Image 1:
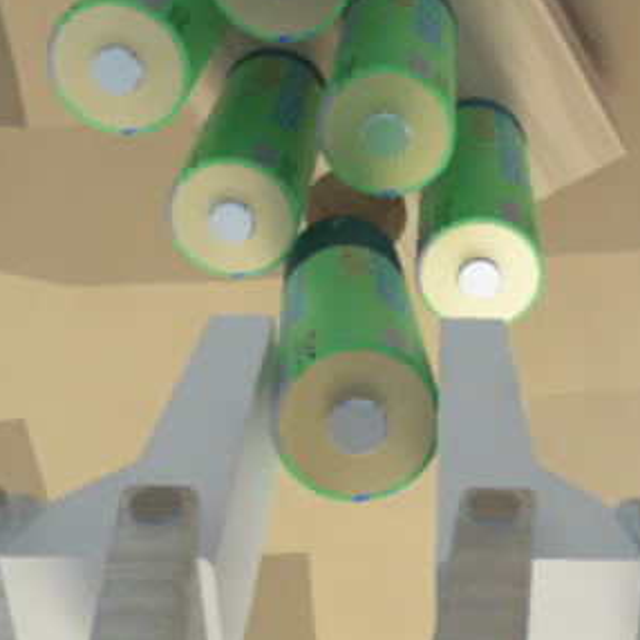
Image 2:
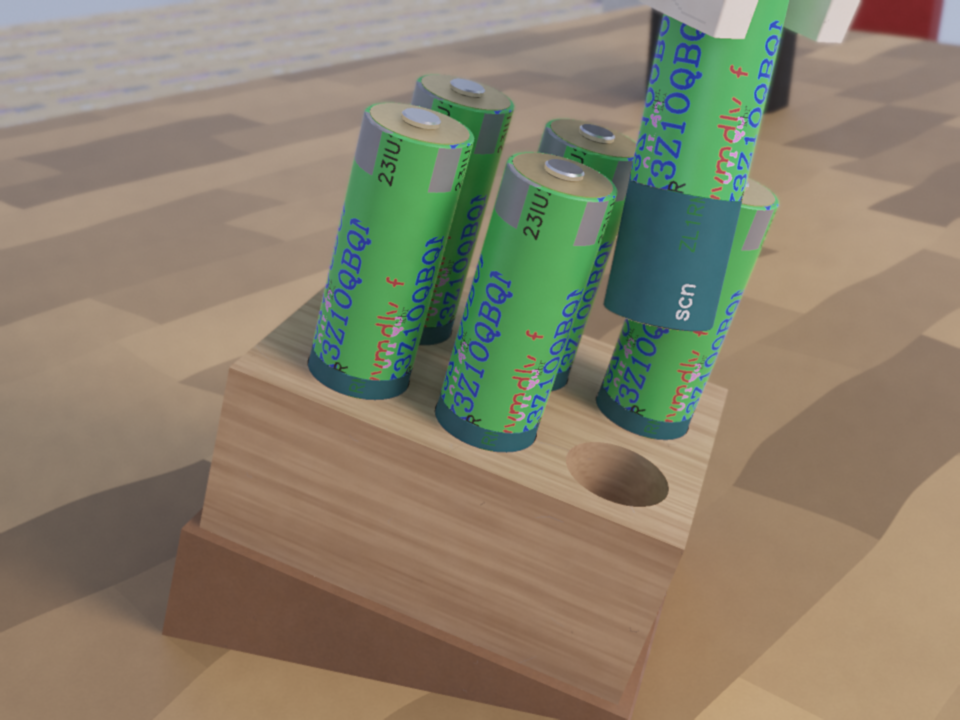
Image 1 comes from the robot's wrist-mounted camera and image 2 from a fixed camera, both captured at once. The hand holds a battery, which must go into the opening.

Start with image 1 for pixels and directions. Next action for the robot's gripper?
Tilt the battery's back end 4° to the left and 14° away from the viewer, pivoting on its tip. Move the battery 4 mm away from the viewer. Then slide it straight in.
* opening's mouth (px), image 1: [355, 213]
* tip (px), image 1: [343, 271]
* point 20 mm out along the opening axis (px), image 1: [347, 264]
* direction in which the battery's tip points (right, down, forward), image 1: [-0.13, -0.28, 0.95]
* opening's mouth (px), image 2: [617, 473]
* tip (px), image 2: [657, 317]
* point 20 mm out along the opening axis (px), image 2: [654, 376]
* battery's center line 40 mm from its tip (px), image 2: [711, 71]
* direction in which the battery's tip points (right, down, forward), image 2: [-0.18, 0.95, 0.25]
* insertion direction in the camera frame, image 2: [-0.25, 0.85, 0.47]
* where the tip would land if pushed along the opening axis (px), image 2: [603, 461]
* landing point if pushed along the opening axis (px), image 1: [356, 194]
